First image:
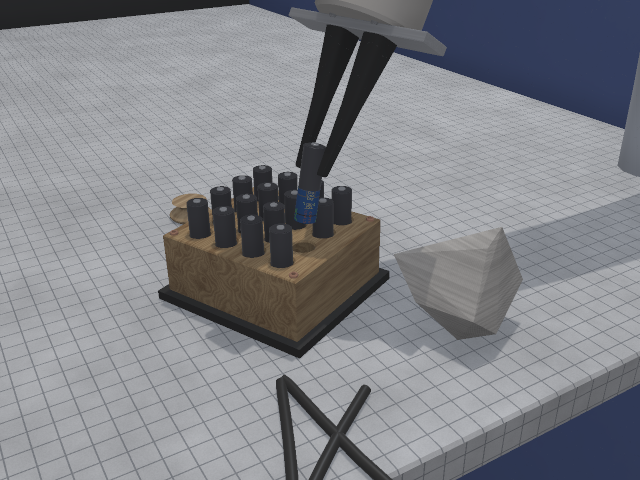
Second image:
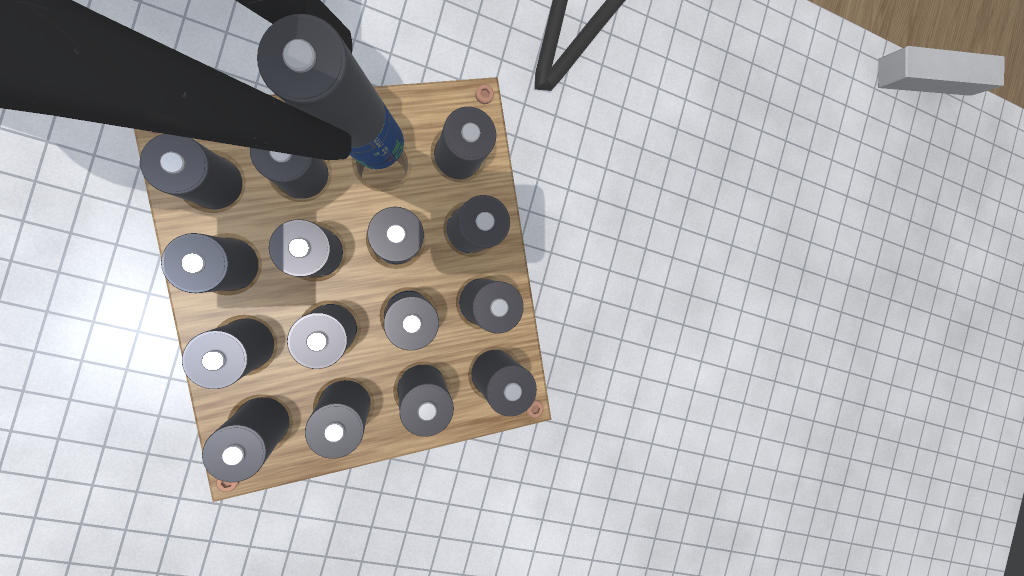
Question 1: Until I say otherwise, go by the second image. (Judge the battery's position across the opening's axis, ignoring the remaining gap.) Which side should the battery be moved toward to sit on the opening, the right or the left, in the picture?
right
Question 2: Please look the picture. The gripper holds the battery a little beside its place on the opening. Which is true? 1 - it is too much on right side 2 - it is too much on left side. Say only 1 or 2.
2
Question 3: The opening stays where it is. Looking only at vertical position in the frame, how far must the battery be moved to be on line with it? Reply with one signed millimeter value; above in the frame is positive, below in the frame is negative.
-1.1 mm
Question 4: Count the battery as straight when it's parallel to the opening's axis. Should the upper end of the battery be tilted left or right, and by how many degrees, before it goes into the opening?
Right, 11.4 degrees
